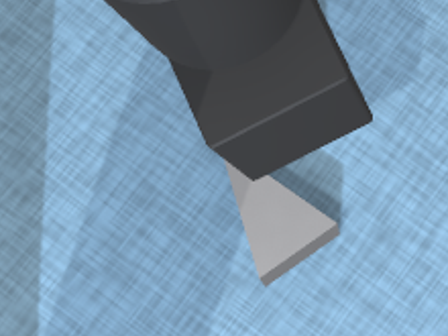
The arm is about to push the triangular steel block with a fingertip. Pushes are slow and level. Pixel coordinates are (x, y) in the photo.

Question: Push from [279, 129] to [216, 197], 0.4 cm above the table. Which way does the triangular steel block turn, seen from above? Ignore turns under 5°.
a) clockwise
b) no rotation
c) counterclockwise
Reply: c
